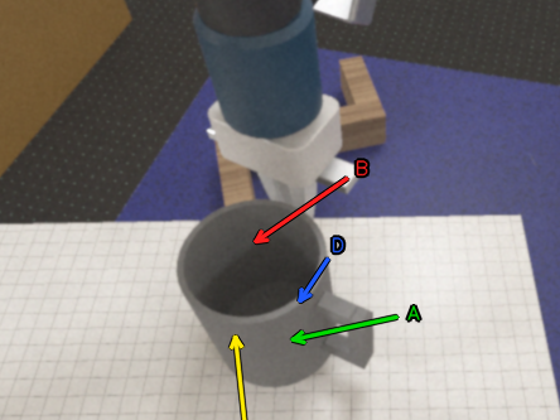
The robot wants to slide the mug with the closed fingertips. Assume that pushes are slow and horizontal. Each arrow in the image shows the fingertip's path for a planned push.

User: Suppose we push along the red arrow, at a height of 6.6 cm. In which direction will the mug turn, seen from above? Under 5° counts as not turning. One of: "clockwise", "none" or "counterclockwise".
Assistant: counterclockwise
